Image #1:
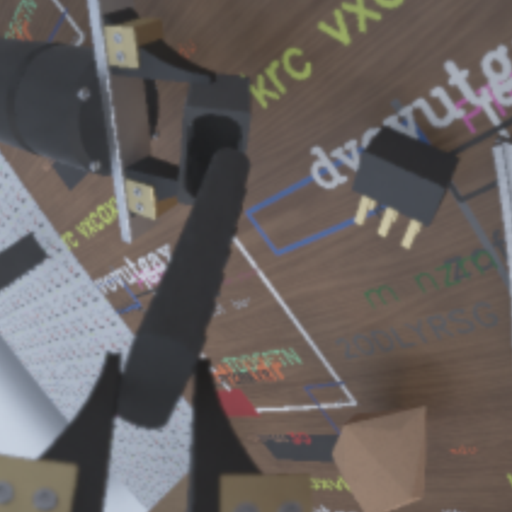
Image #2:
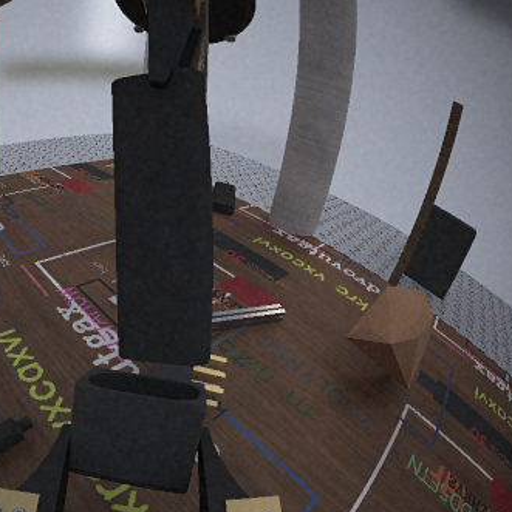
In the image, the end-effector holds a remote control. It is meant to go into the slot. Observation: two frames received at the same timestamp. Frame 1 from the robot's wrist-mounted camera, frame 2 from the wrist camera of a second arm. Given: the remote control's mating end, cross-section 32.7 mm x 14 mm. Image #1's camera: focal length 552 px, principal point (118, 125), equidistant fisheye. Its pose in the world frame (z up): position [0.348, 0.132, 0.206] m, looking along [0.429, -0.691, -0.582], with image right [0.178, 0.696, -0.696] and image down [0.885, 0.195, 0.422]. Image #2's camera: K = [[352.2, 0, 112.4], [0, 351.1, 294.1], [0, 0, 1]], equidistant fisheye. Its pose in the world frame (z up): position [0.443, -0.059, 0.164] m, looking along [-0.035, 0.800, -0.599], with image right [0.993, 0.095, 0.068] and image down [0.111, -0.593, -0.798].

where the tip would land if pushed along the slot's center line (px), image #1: (224, 173)

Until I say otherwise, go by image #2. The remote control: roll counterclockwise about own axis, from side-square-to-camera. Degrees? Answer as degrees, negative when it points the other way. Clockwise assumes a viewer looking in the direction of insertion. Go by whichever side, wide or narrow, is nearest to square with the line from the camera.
-15
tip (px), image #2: (164, 356)

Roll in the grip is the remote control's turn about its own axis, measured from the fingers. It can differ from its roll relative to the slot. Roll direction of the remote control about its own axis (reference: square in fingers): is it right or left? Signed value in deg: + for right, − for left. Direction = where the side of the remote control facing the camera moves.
-11
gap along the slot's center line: 9.8 mm
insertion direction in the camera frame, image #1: [0.21, -0.46, 0.86]
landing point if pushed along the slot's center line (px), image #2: (160, 382)

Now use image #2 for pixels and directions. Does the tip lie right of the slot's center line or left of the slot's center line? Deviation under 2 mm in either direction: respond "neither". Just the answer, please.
right

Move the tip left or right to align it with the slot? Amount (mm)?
left, 5.6 mm

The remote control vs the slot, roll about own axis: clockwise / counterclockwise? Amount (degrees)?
clockwise, 10 deg

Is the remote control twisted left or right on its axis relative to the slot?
left
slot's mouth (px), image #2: (144, 384)
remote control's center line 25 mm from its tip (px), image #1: (211, 222)
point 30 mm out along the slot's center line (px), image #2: (155, 299)

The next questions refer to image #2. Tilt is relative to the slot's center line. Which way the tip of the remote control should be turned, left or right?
It should be turned to the left.

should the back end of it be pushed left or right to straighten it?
right
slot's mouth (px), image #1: (212, 160)

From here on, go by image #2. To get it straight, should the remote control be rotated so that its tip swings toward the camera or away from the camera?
Toward the camera

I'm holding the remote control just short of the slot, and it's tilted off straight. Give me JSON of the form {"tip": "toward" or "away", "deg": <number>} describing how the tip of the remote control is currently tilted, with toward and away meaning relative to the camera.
{"tip": "away", "deg": 6}

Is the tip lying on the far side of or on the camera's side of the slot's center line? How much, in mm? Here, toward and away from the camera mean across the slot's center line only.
far side, 4.6 mm

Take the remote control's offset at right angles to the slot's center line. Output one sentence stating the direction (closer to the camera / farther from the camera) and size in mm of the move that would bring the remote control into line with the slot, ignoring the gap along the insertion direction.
Move it 4.6 mm closer to the camera.
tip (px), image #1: (223, 188)
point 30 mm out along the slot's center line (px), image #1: (206, 207)
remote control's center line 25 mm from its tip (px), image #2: (164, 286)
